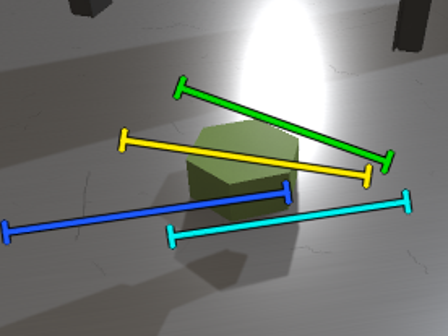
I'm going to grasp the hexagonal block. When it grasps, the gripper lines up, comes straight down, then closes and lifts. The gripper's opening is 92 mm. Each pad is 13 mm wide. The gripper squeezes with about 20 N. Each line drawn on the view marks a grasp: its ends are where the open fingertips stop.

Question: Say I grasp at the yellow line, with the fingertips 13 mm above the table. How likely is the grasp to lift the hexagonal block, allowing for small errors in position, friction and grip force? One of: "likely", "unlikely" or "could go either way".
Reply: likely
